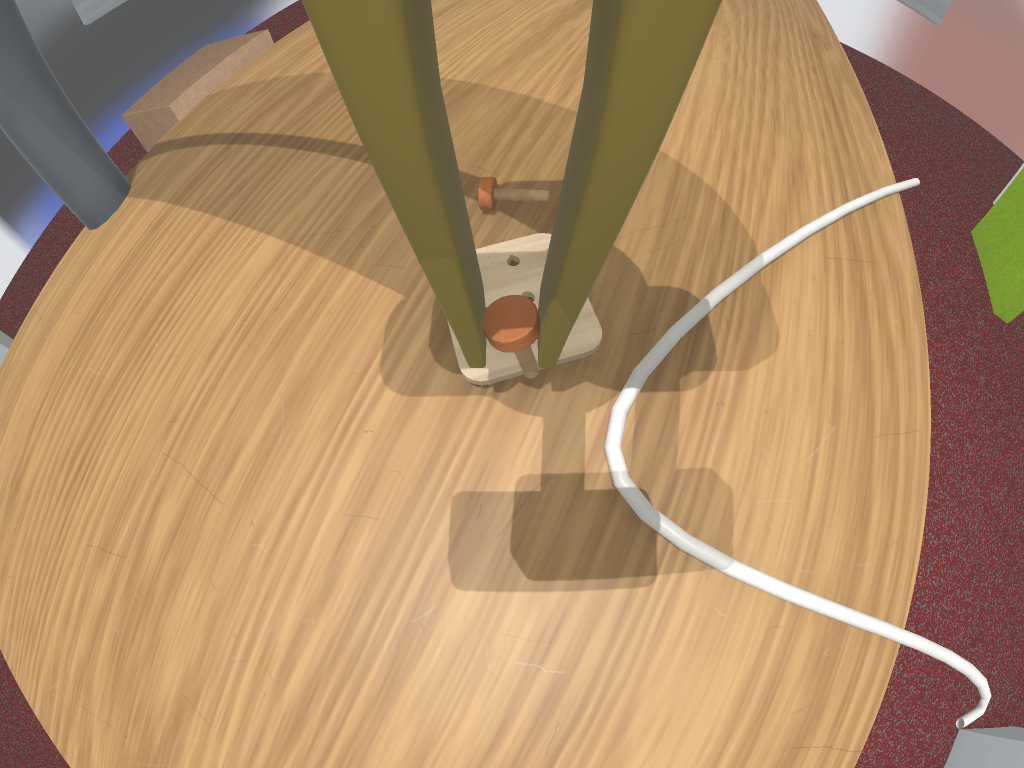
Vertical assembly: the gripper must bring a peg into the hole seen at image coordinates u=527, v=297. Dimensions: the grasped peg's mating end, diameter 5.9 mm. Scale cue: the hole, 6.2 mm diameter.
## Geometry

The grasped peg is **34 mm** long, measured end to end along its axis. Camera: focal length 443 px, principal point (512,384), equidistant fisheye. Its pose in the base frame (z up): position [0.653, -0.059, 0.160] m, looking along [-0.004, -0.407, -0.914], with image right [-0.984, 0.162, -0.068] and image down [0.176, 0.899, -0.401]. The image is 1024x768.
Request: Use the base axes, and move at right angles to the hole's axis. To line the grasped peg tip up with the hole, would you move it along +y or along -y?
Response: -y
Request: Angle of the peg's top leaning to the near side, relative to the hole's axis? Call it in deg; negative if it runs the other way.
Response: -5
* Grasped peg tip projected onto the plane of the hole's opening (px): (532,380)
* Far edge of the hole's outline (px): (526,291)
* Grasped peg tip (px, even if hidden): (531,371)
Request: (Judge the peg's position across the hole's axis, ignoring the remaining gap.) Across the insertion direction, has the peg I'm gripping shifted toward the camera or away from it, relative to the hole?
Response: It has shifted toward the camera.
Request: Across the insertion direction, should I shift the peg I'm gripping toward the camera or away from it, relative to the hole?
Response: I should shift it away from the camera.
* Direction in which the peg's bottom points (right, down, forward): [0.24, 0.46, 0.86]
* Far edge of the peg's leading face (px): (531,366)
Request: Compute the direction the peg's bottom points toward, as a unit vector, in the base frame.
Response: [-0.16, 0.10, -0.98]
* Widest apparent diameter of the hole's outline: 15 px
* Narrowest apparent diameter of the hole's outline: 12 px
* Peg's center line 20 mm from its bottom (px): (519,342)
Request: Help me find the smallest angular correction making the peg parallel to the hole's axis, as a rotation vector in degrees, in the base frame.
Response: [-6, -9, 0]
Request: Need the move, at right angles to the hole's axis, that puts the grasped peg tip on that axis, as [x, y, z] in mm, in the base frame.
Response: [-4.9, -37.2, 0.0]
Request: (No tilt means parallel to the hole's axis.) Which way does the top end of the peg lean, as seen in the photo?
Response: Left
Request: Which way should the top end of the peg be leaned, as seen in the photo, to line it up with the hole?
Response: Right
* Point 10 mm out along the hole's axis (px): (526,283)
